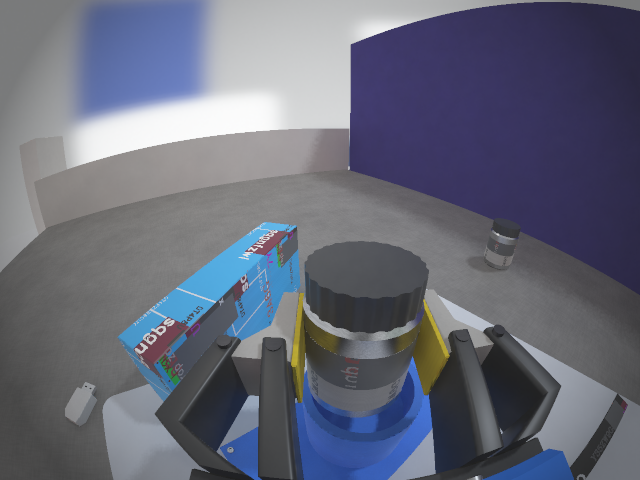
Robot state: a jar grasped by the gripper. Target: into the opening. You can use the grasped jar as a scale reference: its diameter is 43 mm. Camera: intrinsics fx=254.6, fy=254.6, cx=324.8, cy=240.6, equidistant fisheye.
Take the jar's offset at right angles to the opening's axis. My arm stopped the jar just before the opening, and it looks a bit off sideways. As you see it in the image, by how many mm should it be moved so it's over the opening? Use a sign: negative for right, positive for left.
-4 mm
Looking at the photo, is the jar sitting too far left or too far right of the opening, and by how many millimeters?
Too far left, 4 mm
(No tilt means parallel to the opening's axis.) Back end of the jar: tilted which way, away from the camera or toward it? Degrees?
Away from the camera, 4°
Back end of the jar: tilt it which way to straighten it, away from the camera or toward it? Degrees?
Toward the camera, 4°
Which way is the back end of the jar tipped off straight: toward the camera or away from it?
The back end is tipped away from the camera.
